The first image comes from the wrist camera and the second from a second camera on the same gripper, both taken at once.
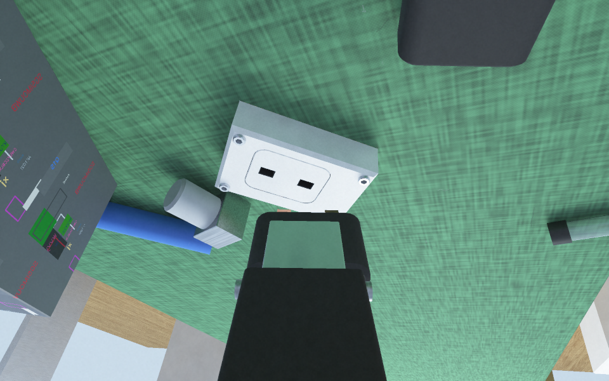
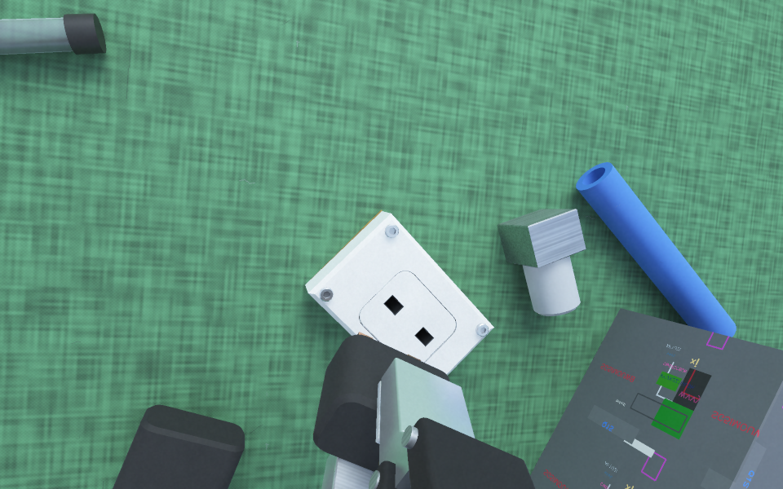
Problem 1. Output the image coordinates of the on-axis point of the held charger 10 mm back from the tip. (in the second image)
(388, 364)
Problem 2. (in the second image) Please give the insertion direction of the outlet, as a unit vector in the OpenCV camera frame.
[-0.25, -0.12, 0.96]
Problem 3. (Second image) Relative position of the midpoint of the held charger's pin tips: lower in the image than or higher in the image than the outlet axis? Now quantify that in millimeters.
2 mm lower
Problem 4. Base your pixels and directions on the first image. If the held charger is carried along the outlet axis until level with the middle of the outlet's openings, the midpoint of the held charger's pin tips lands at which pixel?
(312, 168)
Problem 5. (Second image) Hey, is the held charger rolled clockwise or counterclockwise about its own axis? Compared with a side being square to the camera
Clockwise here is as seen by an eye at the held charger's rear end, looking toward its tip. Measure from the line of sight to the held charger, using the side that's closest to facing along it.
clockwise
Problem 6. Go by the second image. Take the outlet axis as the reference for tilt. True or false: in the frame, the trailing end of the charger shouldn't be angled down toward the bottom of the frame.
True
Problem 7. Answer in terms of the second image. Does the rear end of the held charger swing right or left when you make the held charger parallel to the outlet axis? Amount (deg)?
14 degrees right
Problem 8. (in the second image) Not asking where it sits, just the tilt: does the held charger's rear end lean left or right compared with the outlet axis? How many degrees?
14 degrees left
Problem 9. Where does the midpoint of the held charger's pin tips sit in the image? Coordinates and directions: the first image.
(307, 212)
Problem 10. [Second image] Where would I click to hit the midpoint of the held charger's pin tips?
(388, 349)
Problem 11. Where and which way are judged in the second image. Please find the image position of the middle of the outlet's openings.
(409, 321)
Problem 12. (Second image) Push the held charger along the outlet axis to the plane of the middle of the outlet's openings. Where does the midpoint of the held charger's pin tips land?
(373, 328)
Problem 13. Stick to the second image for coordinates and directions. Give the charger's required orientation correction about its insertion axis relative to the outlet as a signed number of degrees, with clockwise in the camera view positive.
21°
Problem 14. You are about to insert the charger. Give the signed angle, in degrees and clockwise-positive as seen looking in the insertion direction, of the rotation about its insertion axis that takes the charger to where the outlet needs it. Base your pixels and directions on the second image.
+21°
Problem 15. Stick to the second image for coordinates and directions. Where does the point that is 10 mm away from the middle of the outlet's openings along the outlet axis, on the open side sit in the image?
(415, 327)
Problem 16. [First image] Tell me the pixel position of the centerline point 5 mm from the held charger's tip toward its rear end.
(307, 218)
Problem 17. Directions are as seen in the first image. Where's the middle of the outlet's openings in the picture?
(286, 178)
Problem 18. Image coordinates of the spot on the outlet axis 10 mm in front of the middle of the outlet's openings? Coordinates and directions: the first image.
(283, 193)
